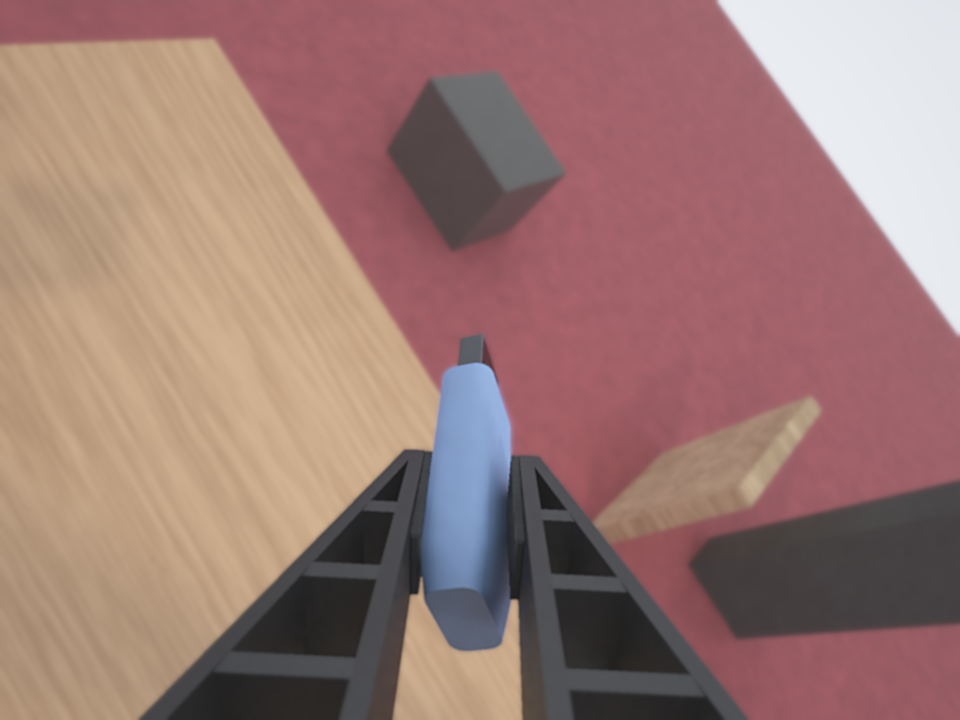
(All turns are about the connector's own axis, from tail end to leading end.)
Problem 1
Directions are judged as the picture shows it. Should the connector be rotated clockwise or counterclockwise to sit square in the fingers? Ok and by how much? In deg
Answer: clockwise, 18°

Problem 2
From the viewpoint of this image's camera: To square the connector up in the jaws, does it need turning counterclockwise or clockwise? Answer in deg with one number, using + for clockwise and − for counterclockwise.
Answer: 18

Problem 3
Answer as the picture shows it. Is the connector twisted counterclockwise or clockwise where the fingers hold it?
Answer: counterclockwise

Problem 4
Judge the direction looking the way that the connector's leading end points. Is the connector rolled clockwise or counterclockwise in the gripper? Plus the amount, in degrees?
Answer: counterclockwise, 18°
